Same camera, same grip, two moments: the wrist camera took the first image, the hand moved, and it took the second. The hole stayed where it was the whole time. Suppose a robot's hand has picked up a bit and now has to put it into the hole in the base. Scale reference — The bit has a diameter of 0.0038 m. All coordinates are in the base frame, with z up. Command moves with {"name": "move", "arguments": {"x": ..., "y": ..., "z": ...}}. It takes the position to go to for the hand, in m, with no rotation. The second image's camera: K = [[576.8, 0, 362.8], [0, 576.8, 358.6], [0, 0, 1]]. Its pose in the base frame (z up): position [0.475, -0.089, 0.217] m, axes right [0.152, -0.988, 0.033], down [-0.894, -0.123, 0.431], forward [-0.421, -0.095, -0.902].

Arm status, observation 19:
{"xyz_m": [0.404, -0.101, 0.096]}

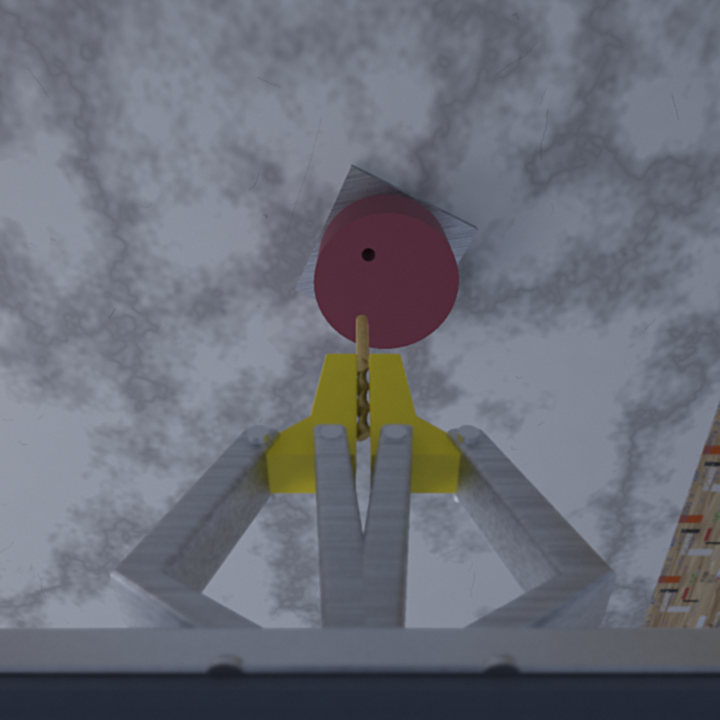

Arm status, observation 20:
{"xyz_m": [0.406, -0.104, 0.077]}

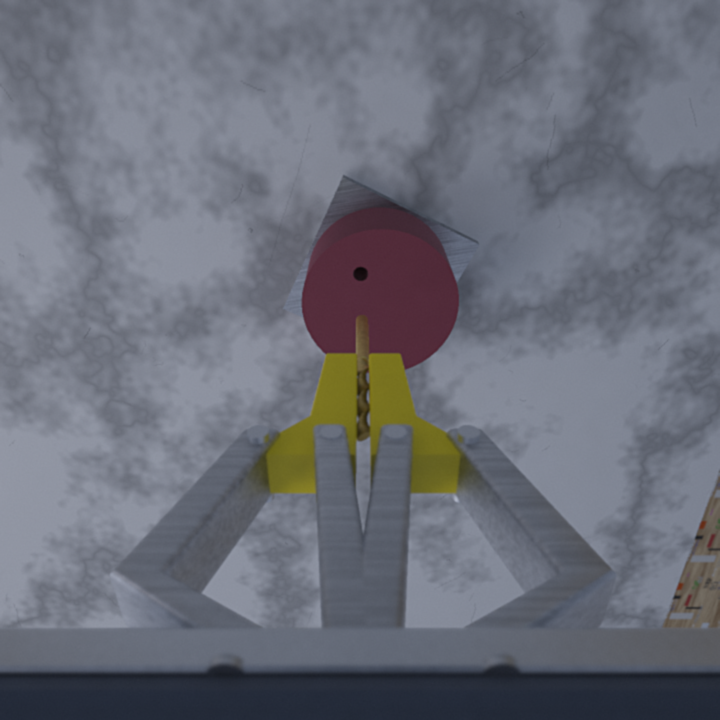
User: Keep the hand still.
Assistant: {"name": "move", "arguments": {"x": 0.406, "y": -0.104, "z": 0.077}}
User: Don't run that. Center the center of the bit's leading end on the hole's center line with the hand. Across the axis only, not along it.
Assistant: {"name": "move", "arguments": {"x": 0.415, "y": -0.102, "z": 0.078}}
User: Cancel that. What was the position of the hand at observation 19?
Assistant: [0.404, -0.101, 0.096]
